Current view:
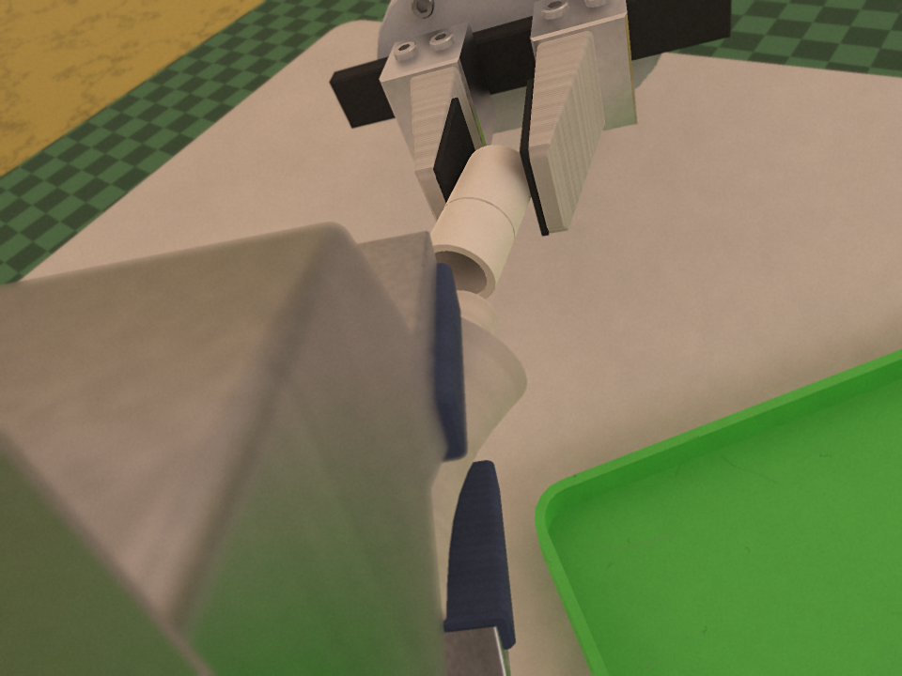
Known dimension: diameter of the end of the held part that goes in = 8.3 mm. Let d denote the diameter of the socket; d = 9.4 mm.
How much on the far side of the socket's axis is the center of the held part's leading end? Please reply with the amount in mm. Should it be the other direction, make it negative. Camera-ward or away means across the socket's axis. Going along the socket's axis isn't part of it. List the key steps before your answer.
Leading end at x=469, y=309, socket at x=456, y=274
Gap along the axis ≈ 7.0 mm
Pushed straight in, it lands at x=484, y=273
Its miss has a component of 12.7 px towards the camera
Scale that way ≈ 4.32 px/mm
Offset = 12.7 / 4.32 = 2.9 mm
So: -2.9
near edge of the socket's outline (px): x=463, y=255
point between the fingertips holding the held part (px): x=423, y=401
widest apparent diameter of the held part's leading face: 57 px
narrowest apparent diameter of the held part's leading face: 32 px
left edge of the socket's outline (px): x=427, y=262
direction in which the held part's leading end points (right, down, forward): [0.36, -0.77, 0.52]
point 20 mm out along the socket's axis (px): x=406, y=384
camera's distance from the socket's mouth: 8.7 cm
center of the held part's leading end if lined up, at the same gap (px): x=440, y=310
